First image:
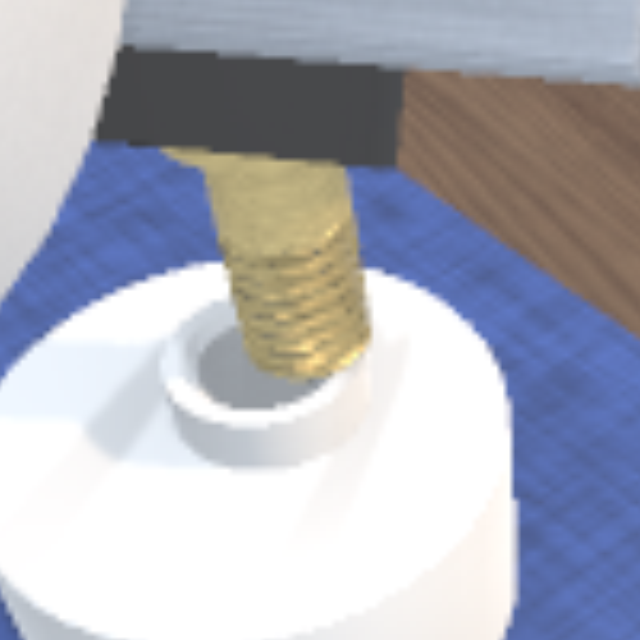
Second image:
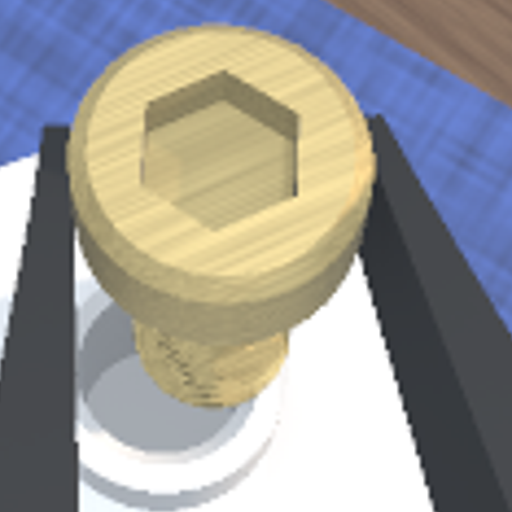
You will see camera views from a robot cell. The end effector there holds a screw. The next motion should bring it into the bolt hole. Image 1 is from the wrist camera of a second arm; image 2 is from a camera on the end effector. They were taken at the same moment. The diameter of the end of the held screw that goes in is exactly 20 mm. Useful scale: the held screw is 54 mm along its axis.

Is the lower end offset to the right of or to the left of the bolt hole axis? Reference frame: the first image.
Right
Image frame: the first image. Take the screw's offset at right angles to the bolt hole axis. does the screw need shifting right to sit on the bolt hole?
no
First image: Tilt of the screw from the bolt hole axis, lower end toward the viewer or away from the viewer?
Toward
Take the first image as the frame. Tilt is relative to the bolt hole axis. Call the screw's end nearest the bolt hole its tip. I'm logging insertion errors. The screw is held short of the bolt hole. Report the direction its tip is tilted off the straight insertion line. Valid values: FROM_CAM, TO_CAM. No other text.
TO_CAM
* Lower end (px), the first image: (309, 340)
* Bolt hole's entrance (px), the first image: (262, 353)
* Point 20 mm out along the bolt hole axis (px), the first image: (239, 247)
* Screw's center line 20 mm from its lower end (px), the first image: (287, 231)
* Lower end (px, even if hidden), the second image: (211, 334)
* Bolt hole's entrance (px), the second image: (161, 364)
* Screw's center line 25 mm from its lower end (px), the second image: (214, 259)
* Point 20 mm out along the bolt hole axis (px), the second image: (164, 310)
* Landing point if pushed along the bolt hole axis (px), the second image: (210, 335)
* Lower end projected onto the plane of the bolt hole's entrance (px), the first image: (309, 343)
